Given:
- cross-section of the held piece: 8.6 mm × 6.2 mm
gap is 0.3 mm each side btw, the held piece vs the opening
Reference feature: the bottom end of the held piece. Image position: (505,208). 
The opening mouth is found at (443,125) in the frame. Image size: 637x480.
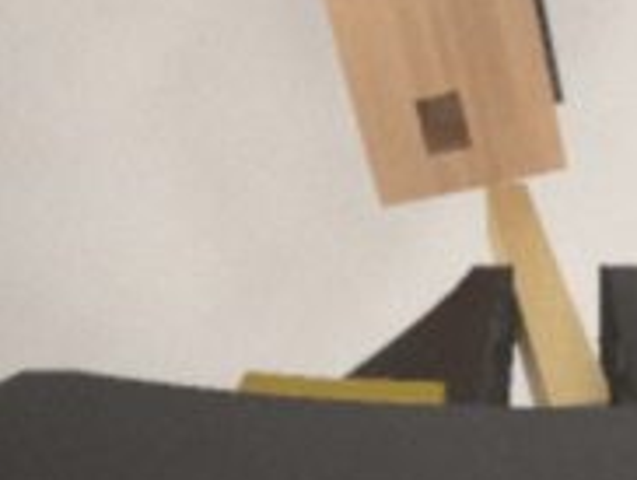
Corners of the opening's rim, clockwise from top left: (413,102), (458,92), (472,149), (428,158)
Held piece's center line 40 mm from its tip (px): (557,363)
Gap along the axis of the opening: 0.6 mm
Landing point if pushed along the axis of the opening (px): (505,206)
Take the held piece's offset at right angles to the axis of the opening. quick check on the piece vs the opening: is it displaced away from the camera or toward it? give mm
away from the camera, 13.4 mm
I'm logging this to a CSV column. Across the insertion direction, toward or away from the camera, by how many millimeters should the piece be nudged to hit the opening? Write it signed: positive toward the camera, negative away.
13.4
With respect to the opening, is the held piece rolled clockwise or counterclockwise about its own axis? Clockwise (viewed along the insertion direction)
Clockwise
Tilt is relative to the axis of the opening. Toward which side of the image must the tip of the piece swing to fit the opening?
Right
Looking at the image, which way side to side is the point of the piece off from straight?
Left
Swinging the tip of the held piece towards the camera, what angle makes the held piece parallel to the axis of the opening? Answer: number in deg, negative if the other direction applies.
-1.5
